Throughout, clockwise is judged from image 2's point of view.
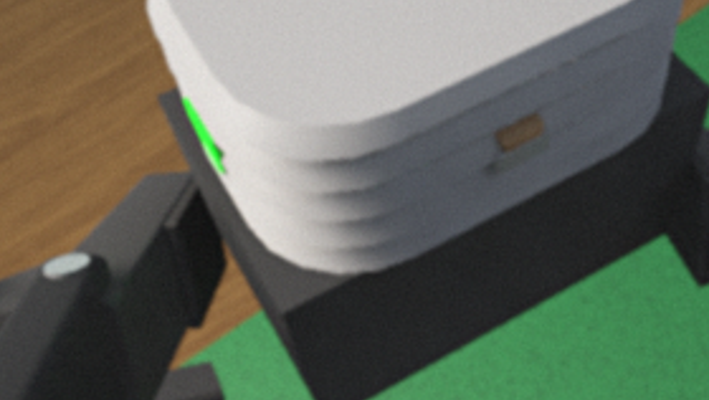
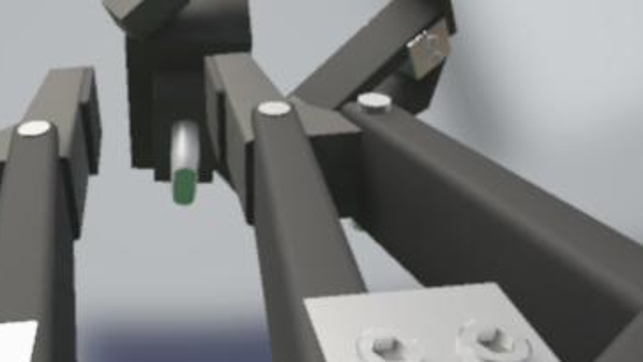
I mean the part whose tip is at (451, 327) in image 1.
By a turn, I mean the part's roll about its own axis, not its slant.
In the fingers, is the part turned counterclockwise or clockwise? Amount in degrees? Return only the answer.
clockwise, 27°

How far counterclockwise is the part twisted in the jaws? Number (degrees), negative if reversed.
-27
